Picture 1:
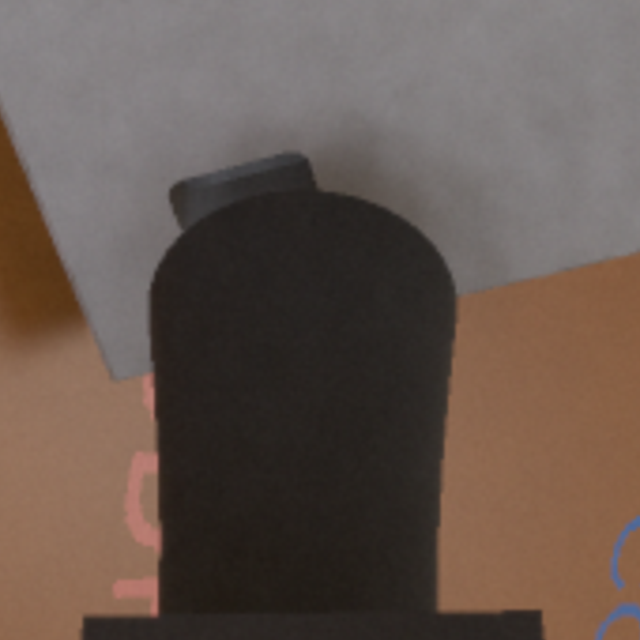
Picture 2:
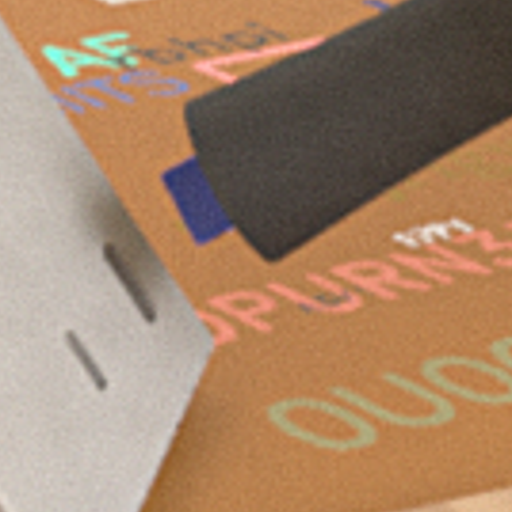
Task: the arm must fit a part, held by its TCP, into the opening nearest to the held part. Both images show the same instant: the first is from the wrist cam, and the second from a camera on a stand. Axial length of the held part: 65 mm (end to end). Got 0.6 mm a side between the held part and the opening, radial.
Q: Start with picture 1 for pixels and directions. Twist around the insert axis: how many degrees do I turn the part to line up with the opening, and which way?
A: 15.5°, counterclockwise
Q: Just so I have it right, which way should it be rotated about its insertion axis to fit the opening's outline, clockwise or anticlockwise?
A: Anticlockwise
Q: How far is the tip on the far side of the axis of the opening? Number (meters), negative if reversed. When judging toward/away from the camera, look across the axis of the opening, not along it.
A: -0.0016
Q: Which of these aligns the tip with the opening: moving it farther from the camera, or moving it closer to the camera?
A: farther
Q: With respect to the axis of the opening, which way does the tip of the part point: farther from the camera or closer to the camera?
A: closer
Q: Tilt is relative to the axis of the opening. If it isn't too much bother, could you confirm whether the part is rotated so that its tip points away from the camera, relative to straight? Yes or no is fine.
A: No
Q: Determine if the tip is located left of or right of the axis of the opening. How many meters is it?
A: 0.0038 m right
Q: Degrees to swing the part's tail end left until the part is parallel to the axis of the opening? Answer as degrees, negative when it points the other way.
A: -0.3
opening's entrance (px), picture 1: [243, 194]
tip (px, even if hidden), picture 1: [303, 252]
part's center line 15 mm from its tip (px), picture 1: [300, 413]
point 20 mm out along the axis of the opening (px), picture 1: [236, 381]
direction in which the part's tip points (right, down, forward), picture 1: [0.02, -0.78, 0.63]
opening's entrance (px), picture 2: [129, 283]
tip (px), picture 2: [181, 209]
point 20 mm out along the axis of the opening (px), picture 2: [300, 189]
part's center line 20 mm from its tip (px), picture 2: [361, 111]
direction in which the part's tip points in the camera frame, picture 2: [-0.80, 0.43, 0.43]
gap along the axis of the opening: 0.0090 m
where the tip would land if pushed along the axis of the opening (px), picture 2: [106, 251]
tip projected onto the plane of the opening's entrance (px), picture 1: [303, 173]
